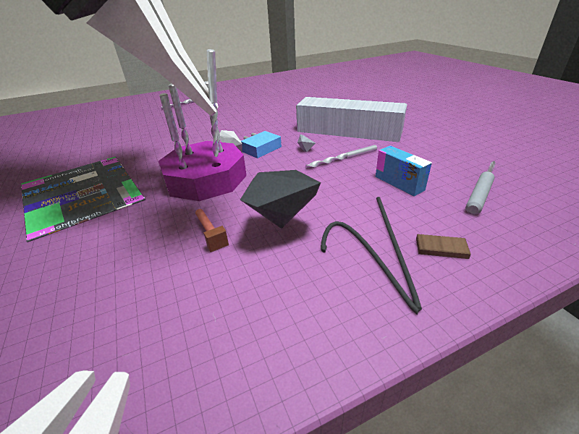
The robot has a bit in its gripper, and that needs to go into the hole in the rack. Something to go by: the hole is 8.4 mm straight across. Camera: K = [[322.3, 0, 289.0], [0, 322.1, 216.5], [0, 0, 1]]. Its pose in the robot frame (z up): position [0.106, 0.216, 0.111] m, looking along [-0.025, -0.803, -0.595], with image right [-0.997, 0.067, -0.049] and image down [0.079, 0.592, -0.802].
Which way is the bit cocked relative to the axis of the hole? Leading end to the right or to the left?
left

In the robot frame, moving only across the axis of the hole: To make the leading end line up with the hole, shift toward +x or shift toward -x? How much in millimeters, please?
+x, 0.7 mm

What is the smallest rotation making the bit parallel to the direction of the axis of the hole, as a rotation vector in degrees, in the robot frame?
[0, 8, 0]

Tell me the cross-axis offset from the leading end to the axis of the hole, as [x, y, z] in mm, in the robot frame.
[0.7, 3.0, 0.0]
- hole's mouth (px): (216, 164)
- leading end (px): (215, 155)
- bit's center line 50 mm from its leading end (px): (213, 98)
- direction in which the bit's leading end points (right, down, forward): [-0.09, 0.81, 0.58]
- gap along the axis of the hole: 7.8 mm
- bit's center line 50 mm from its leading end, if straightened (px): (204, 98)
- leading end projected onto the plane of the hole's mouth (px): (217, 163)
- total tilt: 8°
